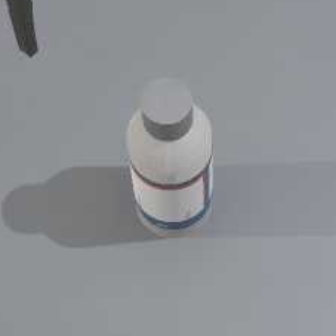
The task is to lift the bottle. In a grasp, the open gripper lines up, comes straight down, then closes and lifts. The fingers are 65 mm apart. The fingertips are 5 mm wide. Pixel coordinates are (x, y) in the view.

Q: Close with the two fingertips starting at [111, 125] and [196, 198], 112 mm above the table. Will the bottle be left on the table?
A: Yes.
